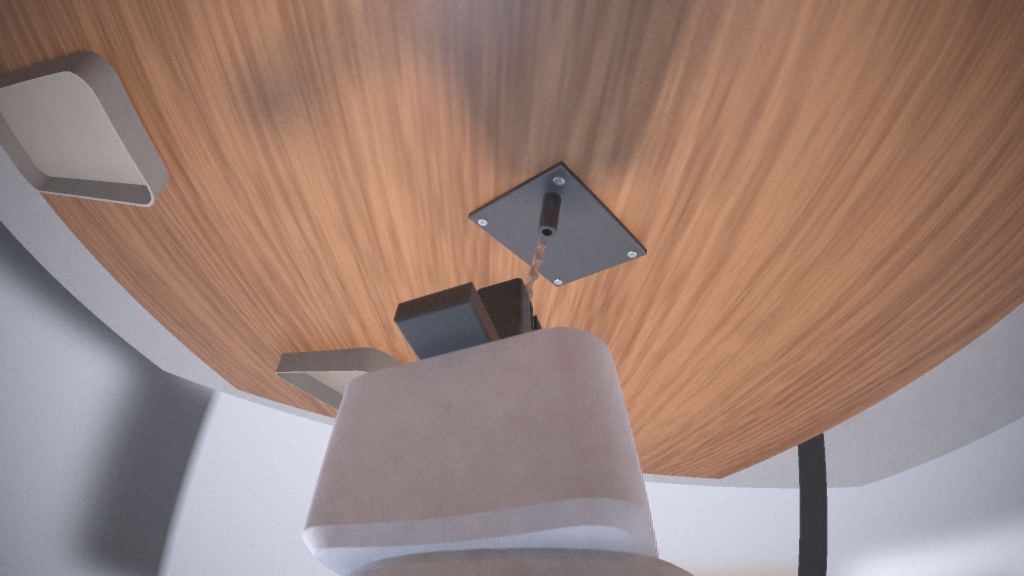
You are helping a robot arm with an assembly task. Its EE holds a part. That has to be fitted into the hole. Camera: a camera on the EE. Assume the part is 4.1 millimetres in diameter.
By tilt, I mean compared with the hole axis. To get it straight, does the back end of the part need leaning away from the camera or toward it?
Away from the camera

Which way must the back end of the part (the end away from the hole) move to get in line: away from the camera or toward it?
Away from the camera

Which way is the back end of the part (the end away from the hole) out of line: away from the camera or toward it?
Toward it

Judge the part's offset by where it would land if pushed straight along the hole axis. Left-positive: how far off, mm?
1 mm

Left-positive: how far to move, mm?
-1 mm

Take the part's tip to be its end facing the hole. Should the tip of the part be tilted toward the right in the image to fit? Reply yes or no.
no

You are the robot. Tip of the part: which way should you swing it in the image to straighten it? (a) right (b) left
b

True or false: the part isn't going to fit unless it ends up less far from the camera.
False

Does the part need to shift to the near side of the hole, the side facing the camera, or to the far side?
far
